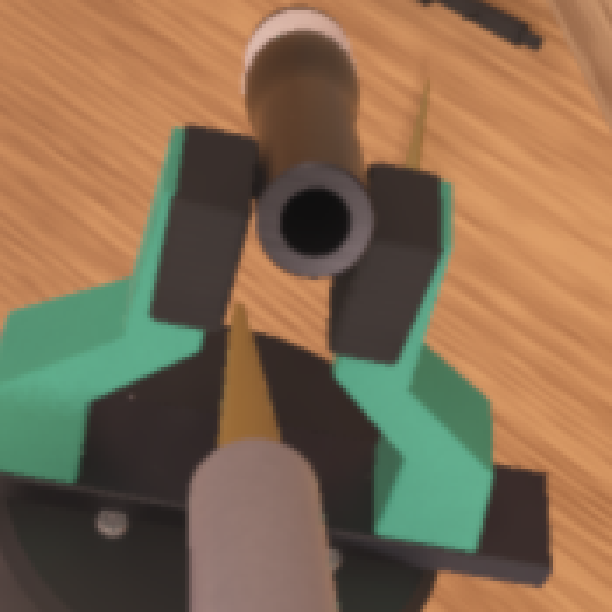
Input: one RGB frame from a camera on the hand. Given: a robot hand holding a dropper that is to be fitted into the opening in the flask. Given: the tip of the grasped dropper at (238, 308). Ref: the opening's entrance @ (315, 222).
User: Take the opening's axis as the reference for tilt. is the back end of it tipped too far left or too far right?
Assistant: right
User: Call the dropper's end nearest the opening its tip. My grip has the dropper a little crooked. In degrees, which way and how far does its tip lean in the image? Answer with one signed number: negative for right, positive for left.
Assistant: 2°
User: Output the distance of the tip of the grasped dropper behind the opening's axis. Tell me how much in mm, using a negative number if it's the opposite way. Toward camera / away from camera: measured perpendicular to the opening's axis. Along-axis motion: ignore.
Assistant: 1
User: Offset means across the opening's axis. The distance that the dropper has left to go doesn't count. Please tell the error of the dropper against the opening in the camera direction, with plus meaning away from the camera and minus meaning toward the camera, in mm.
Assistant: +1 mm
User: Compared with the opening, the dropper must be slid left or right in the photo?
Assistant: Right
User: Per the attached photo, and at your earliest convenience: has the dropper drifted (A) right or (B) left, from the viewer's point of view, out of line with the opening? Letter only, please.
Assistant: B
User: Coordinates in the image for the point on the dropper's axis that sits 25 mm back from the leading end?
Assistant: (247, 412)
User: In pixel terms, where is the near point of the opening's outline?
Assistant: (314, 187)
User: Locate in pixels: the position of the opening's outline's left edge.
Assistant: (279, 224)
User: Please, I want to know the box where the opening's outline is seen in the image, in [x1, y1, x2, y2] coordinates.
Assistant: [279, 187, 351, 257]
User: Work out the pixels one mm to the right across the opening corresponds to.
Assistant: 8.4
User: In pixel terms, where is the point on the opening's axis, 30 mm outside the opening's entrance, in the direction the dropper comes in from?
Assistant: (325, 320)
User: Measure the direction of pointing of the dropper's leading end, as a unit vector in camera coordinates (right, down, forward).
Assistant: [-0.04, -0.53, 0.85]
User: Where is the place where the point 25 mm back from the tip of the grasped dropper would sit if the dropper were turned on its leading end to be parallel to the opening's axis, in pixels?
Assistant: (235, 412)
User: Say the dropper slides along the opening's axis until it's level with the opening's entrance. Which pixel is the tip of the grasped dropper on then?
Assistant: (240, 232)
